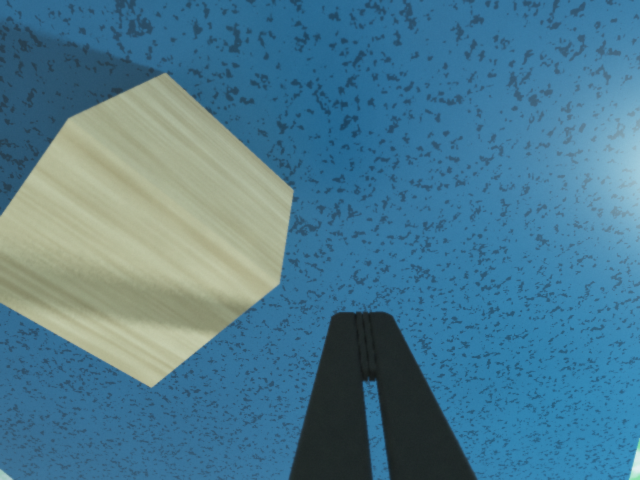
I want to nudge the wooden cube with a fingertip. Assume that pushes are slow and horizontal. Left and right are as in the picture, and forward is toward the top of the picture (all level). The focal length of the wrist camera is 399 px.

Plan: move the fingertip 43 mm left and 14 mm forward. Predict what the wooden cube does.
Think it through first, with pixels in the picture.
The push goes from (361, 316) to (198, 275).
In the picture, it goes mostly left.
The center of mass is at (158, 225). Projected to the push's height, it's at (137, 255).
The push's line passes through the center of mass.
Pushing left, through the center of mass, slides it with almost no turn.
Answer: It slides along with almost no turn.

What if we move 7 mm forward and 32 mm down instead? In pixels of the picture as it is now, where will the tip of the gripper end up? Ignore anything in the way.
(354, 236)

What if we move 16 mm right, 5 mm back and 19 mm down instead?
(404, 287)
